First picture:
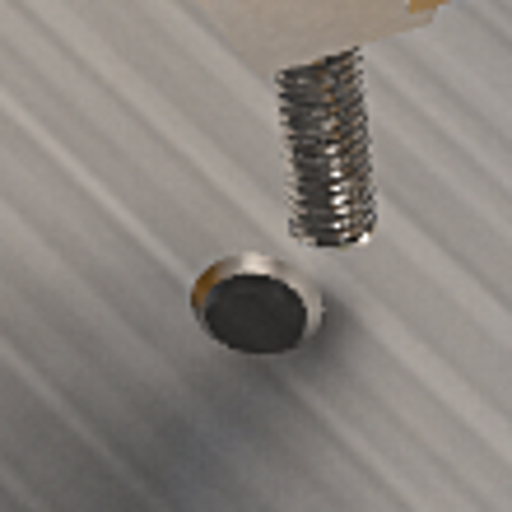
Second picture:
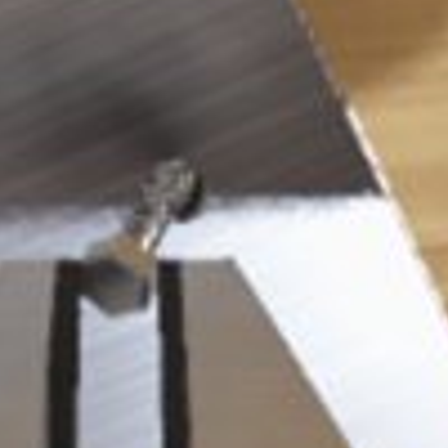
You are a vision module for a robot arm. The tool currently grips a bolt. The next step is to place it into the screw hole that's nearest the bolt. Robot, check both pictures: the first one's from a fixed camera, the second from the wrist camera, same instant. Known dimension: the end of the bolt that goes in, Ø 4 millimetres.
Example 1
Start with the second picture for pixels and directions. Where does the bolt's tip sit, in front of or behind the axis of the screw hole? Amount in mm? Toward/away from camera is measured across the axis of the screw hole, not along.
3.6 mm in front
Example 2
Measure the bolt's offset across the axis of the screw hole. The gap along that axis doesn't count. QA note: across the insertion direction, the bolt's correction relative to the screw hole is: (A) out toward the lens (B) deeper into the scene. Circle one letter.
B
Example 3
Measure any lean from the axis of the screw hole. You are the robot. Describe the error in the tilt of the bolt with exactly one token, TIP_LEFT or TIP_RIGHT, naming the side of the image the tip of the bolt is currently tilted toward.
TIP_RIGHT
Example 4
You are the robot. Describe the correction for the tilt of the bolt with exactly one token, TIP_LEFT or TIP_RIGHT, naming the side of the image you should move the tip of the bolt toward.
TIP_LEFT
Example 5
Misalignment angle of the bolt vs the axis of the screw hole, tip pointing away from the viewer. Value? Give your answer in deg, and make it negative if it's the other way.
-3.1
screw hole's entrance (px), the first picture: (256, 304)
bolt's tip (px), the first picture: (333, 231)
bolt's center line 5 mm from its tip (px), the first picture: (324, 133)
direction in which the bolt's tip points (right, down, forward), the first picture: [0.13, 0.91, 0.39]
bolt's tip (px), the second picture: (173, 178)
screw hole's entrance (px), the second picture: (181, 197)
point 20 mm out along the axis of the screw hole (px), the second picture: (195, 301)
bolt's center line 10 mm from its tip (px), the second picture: (142, 233)
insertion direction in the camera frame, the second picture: [-0.03, -0.33, 0.94]
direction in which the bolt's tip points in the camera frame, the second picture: [0.30, -0.40, 0.87]
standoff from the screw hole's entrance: 3.1 mm
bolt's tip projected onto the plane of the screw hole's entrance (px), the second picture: (171, 164)
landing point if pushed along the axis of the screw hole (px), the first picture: (326, 276)
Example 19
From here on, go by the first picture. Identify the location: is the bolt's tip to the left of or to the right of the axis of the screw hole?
right
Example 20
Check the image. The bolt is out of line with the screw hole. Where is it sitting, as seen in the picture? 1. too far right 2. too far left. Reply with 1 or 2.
1
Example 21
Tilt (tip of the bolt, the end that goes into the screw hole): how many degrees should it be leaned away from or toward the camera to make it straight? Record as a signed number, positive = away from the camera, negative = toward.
16.1°
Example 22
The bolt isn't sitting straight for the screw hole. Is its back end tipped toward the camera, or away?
Away
